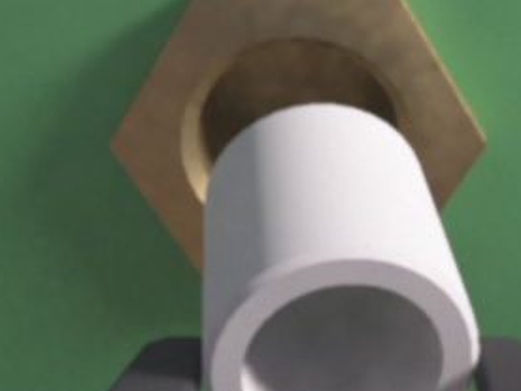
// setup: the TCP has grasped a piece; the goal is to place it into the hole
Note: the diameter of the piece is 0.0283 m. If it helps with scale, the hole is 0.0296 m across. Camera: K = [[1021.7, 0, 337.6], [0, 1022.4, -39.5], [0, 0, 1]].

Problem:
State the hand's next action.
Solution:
Tilt the piece's tail end 6.9° left and 2.3° towards the camera, pivoting on its leading end. Move the piece 0.28 cm left and 0.06 cm away from the camera. Then guide it straight in.

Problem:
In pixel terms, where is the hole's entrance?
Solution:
(297, 145)

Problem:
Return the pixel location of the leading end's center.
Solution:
(315, 202)

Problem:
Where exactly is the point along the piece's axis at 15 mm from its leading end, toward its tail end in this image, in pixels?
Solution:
(327, 276)

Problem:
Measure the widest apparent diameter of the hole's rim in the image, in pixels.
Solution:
205

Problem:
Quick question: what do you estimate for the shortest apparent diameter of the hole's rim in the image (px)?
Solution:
184

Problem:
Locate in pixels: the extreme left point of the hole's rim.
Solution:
(194, 139)

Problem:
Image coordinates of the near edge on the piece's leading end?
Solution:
(322, 104)

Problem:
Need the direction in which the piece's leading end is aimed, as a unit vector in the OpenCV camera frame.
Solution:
[-0.12, -0.34, 0.93]

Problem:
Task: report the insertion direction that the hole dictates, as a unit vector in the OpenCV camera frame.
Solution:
[0.00, -0.30, 0.95]

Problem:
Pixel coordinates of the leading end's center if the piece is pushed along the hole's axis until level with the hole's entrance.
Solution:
(317, 142)
